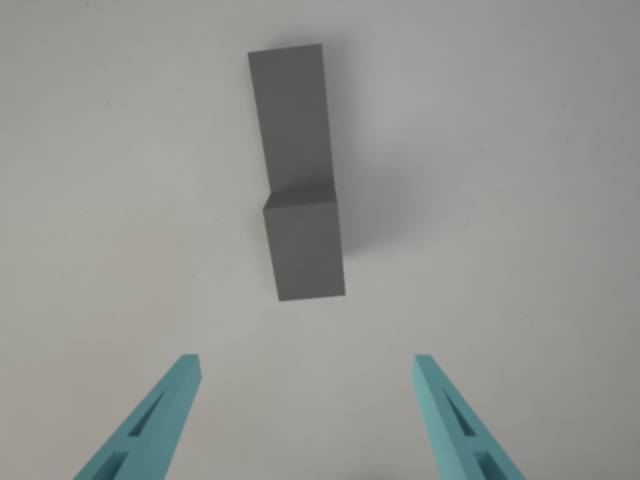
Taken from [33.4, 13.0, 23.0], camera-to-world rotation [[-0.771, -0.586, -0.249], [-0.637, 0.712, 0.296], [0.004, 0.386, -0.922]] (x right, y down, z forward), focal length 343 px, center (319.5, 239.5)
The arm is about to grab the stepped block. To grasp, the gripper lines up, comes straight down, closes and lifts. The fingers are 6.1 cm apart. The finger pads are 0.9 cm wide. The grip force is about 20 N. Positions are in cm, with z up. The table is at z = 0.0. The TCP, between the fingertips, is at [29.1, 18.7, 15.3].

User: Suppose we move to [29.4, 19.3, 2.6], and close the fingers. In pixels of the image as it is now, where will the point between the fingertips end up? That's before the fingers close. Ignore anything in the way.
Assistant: [304, 224]

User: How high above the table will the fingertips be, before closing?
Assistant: 2.6 cm

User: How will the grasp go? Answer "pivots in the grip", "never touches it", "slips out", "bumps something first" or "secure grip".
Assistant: secure grip
